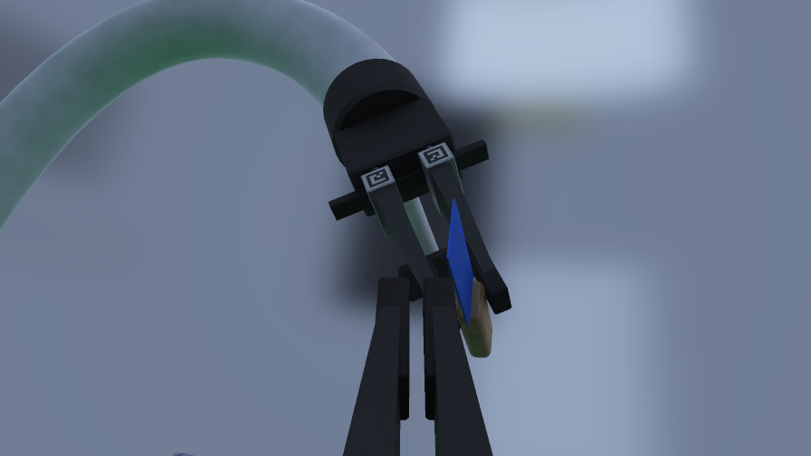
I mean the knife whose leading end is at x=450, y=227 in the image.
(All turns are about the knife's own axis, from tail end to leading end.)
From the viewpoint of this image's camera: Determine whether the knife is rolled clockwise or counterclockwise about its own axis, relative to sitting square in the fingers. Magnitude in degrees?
clockwise, 28°
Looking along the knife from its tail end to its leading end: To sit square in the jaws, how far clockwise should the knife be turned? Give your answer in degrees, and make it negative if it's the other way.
28
